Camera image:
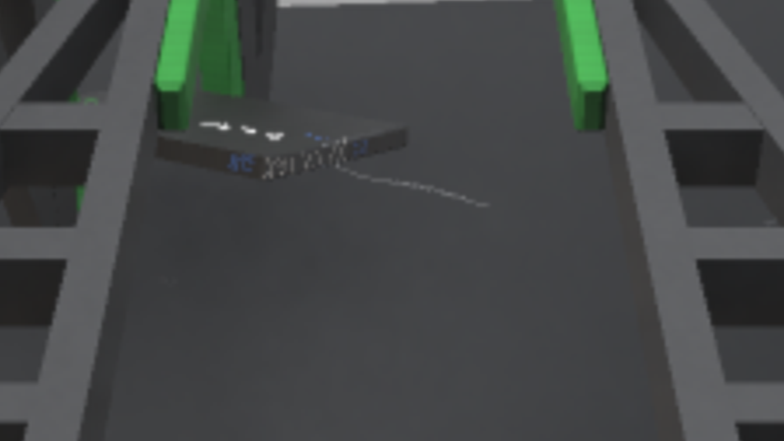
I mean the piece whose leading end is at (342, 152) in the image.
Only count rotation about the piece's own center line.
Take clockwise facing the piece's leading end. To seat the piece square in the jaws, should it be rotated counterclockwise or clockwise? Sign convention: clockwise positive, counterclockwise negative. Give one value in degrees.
-15
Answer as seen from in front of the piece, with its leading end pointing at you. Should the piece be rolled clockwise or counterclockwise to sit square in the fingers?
Counterclockwise
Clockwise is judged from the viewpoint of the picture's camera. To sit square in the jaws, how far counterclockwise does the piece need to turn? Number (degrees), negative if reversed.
15
